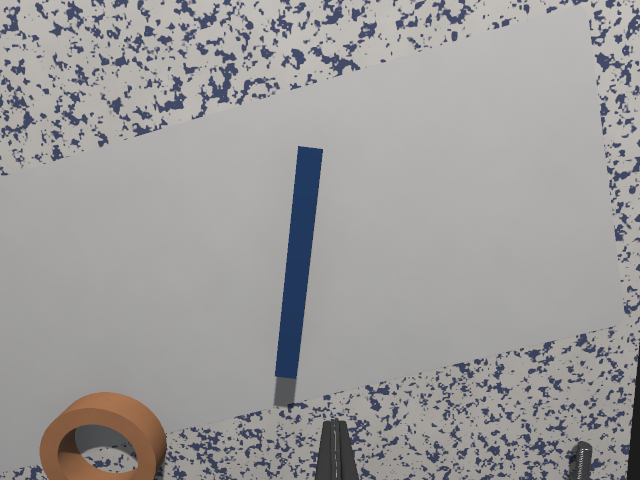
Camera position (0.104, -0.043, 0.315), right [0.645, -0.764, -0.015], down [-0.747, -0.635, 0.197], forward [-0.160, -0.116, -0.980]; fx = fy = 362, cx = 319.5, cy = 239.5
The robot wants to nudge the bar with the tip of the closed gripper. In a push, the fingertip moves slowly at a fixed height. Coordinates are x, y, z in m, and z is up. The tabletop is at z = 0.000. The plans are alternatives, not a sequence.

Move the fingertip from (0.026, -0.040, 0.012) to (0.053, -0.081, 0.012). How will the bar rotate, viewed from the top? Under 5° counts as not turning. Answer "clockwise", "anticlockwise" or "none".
clockwise

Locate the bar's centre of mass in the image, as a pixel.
(298, 265)

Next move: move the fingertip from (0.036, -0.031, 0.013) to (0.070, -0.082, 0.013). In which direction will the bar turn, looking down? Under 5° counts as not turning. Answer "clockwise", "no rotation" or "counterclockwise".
clockwise

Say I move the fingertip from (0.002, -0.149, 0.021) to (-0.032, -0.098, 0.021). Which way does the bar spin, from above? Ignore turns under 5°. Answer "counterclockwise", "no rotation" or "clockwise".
clockwise

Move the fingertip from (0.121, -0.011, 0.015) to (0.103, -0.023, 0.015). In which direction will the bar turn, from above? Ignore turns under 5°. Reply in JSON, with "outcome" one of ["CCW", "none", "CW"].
{"outcome": "none"}

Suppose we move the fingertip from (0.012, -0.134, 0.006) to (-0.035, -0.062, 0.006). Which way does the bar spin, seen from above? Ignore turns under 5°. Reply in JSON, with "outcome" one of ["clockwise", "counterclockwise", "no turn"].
{"outcome": "clockwise"}

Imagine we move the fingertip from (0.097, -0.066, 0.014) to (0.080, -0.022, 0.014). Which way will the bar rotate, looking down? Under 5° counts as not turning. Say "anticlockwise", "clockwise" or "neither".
anticlockwise

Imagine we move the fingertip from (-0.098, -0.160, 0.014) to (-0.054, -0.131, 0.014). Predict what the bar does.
It slides along with almost no turn.

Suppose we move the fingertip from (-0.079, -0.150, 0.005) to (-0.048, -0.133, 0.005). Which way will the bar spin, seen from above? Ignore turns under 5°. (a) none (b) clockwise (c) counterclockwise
a
